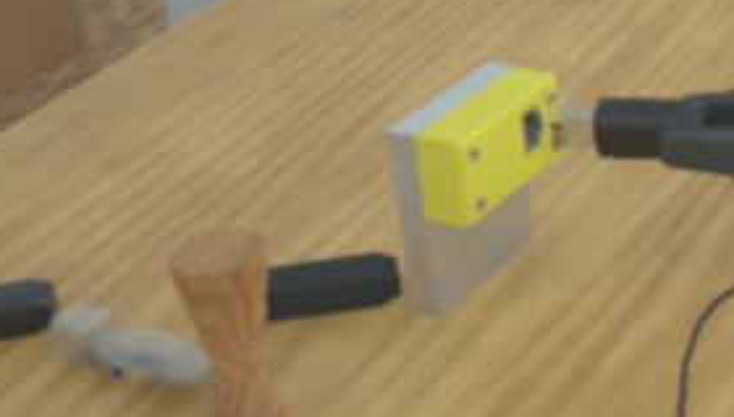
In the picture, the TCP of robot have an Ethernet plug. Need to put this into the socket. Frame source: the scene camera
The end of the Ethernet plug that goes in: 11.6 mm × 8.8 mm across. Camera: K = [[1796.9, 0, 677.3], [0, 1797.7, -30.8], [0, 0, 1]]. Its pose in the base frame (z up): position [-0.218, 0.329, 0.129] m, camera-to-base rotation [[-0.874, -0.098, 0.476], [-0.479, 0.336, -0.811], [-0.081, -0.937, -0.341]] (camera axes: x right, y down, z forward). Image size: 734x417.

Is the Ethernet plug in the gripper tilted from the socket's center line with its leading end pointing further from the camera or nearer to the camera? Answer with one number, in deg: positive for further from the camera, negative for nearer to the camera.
-13
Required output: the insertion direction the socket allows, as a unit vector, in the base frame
[1.00, 0.00, 0.00]
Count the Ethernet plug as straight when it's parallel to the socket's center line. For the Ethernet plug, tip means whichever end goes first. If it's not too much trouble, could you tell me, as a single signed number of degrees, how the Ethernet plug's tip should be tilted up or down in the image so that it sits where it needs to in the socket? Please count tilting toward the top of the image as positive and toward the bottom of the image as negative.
+8°
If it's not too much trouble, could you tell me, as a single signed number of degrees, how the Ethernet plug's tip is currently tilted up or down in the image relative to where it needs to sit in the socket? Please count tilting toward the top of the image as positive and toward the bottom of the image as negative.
-8°
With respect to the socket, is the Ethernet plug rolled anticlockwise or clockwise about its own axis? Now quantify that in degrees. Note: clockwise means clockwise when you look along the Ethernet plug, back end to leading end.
Can't tell exactly from this view: somewhere between 6° clockwise and 25° anticlockwise. I'd look again from closer, or from another side.
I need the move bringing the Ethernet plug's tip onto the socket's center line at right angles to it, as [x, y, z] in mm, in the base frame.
[0.0, 0.2, -2.2]
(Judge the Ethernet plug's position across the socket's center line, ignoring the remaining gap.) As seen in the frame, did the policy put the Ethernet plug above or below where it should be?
Above
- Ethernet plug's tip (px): (552, 126)
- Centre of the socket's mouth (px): (531, 129)
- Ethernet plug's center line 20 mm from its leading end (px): (615, 128)
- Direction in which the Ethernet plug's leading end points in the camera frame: [-0.97, 0.00, 0.24]
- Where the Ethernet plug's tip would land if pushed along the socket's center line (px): (530, 122)
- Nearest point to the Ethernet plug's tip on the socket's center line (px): (553, 133)
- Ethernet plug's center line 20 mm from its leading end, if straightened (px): (608, 135)
